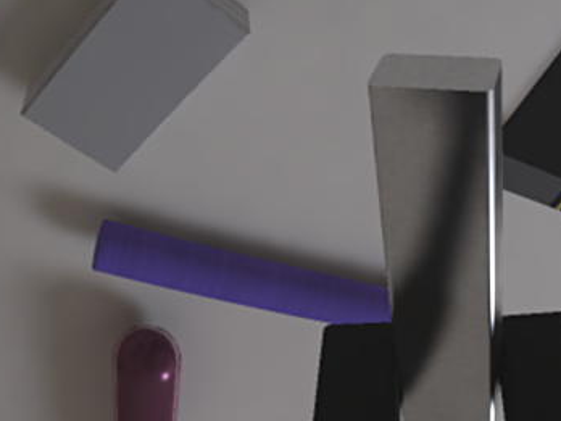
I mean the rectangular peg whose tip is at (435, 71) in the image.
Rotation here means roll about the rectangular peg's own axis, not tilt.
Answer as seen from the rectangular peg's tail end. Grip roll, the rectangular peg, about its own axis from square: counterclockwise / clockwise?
counterclockwise
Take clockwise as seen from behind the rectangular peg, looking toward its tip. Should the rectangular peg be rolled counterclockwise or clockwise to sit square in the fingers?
clockwise
